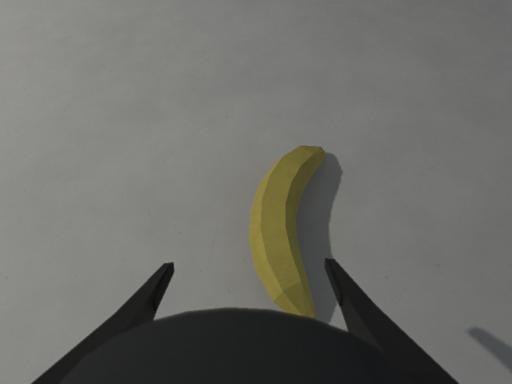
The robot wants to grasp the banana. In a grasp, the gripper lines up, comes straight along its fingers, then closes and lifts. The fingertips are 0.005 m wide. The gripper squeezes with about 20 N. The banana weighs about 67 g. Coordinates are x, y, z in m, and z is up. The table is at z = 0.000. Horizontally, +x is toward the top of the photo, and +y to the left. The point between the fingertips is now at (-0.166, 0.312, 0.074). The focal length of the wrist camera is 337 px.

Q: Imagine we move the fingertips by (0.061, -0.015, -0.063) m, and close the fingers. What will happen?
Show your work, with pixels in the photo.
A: Open fingertips: (227, 215) and (322, 212)
Their height above the table: 0.011 m
Way in: clear.
The fingers overlap it by 0.028 m from their tips.
Width at the pads: 0.031 m
Once gripped, the pads press on it about 15° from head-on.
Weight: about 67 g
Center of mass: (283, 214)
The pads can hold that.
Answer: It's held firmly, and lifts cleanly.
